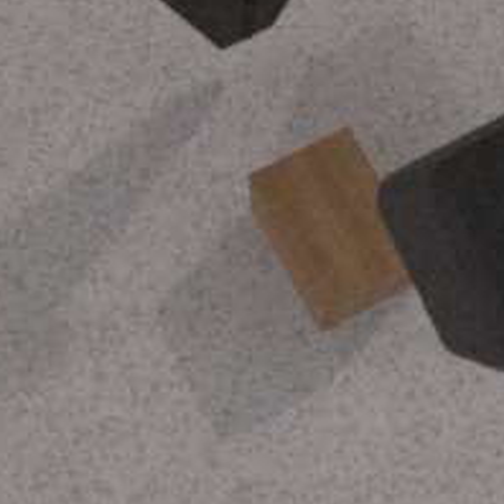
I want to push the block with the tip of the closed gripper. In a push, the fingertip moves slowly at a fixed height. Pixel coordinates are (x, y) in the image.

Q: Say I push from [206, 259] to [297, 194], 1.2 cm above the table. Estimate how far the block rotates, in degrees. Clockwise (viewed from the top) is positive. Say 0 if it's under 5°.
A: 40
